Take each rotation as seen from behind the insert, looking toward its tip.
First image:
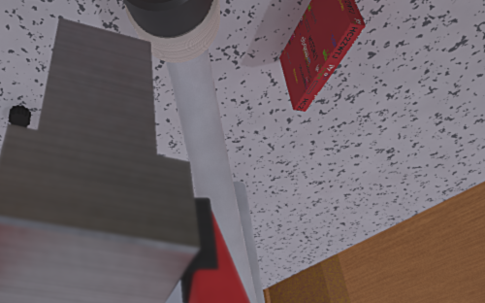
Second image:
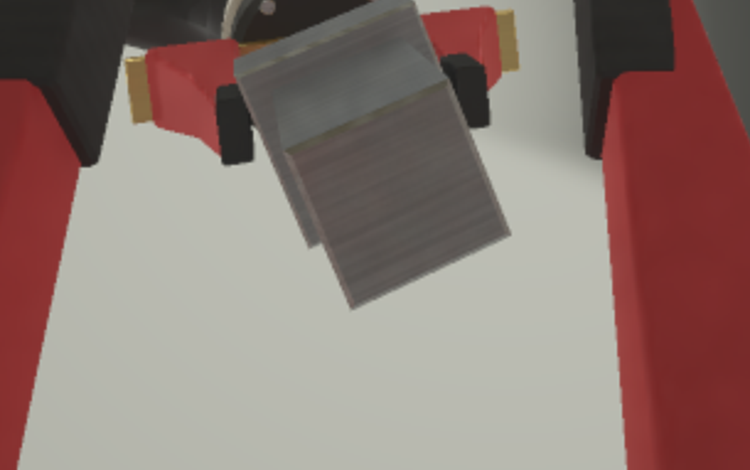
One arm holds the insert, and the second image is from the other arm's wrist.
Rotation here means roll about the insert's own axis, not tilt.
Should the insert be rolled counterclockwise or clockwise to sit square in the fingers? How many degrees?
16° counterclockwise
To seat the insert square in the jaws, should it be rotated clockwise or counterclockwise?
Counterclockwise
